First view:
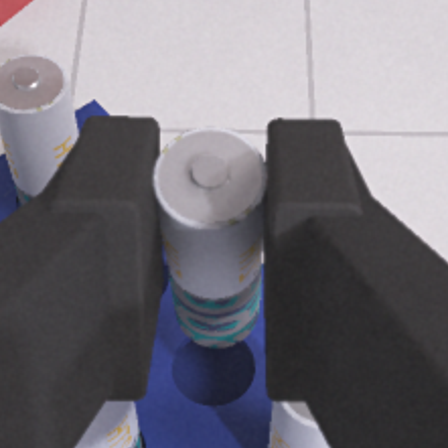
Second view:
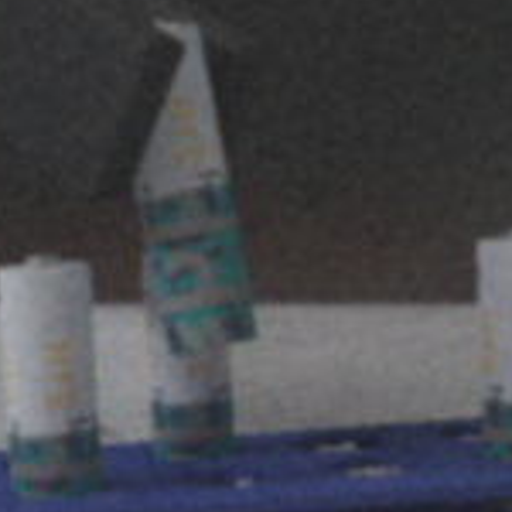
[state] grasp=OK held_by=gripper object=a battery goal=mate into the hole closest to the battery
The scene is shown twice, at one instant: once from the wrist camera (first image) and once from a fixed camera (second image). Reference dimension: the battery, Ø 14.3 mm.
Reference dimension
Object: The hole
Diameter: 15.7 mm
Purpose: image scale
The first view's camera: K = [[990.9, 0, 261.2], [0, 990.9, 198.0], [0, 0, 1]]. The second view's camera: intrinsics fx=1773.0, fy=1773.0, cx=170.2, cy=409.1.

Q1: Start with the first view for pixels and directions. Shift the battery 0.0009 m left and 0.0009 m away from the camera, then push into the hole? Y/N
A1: No. That move goes the wrong way. Tilt the battery's rear end 10° away from the camera, pivoting on its lower end. Shift the battery 0.0009 m left and 0.0009 m towards the camera. Then slide it straight in.
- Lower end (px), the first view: (217, 307)
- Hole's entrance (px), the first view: (213, 366)
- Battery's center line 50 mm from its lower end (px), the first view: (210, 175)
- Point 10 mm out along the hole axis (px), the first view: (213, 341)
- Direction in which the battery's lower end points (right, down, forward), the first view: [-0.02, 0.43, 0.90]
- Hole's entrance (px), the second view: (217, 477)
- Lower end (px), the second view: (213, 348)
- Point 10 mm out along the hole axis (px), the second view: (214, 415)
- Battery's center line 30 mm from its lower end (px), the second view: (177, 160)
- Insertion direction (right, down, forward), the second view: [0.05, 0.99, 0.14]
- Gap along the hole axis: 0.0207 m
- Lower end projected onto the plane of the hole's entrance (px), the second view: (219, 478)
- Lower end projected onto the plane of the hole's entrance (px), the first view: (218, 362)
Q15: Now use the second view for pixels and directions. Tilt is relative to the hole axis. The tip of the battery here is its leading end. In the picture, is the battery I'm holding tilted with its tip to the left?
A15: No
